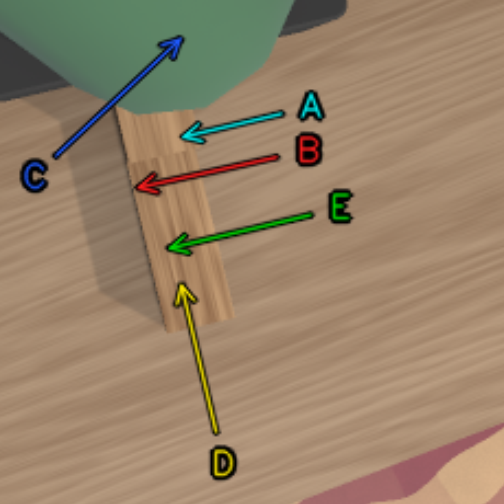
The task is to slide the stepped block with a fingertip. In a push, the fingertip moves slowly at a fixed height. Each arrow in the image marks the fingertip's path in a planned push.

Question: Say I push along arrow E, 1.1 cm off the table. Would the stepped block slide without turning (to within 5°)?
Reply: No.
